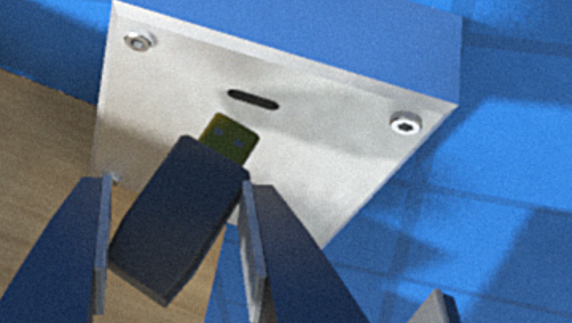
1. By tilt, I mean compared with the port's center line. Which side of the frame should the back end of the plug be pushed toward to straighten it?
Right
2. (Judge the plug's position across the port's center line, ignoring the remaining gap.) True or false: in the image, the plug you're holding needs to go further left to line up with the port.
False
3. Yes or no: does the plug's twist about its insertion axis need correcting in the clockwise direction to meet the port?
Yes
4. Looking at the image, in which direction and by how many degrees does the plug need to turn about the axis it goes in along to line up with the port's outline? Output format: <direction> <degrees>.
clockwise 6
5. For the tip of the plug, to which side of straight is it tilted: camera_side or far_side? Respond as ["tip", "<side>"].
["tip", "camera_side"]
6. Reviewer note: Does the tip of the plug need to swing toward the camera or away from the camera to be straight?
The tip needs to swing 3° away from the camera.
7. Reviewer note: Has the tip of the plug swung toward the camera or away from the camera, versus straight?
The tip has swung 3° toward the camera.
